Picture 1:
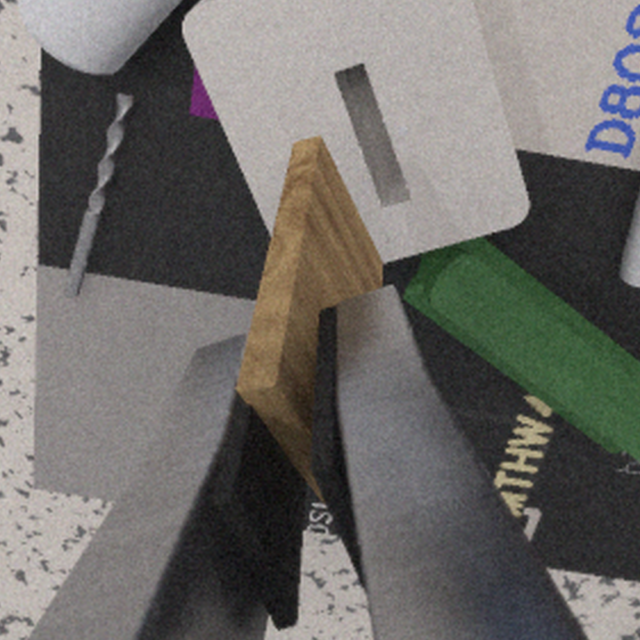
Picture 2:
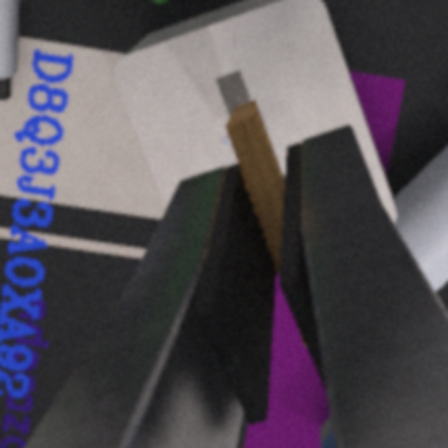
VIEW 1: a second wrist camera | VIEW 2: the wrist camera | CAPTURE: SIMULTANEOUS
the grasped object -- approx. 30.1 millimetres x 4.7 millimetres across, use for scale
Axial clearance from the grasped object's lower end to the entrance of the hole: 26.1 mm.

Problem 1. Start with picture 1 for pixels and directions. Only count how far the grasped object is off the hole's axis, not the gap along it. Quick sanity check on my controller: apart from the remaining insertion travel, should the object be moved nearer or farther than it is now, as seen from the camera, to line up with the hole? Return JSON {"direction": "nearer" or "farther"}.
{"direction": "nearer"}
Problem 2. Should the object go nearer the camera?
Yes
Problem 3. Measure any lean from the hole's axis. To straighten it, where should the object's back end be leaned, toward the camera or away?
It should be leaned toward the camera.
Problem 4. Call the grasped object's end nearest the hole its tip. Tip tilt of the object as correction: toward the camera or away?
As correction, the tip should be tilted 15° away from the camera.
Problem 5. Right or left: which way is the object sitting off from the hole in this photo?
left
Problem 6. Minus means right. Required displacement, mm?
-6 mm
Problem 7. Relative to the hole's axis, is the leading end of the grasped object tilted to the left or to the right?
right
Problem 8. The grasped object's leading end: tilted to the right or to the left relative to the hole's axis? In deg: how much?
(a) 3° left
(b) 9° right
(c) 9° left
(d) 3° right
d
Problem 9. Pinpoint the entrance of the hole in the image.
[373, 139]
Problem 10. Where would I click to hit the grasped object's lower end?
[341, 205]
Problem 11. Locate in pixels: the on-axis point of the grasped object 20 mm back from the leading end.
[329, 299]
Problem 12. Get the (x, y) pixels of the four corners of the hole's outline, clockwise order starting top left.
[333, 73], [363, 63], [411, 200], [382, 208]
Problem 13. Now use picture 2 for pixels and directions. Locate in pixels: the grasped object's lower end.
[270, 172]
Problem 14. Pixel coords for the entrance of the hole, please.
[249, 133]
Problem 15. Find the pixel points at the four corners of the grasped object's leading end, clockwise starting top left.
[234, 107], [255, 98], [306, 239], [285, 248]
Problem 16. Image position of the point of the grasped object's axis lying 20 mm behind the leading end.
[273, 192]
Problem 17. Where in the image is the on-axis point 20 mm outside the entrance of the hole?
[243, 166]
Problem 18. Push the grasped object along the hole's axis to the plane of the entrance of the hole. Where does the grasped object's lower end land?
[272, 127]
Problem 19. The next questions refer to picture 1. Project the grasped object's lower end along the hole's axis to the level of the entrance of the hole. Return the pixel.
[344, 144]
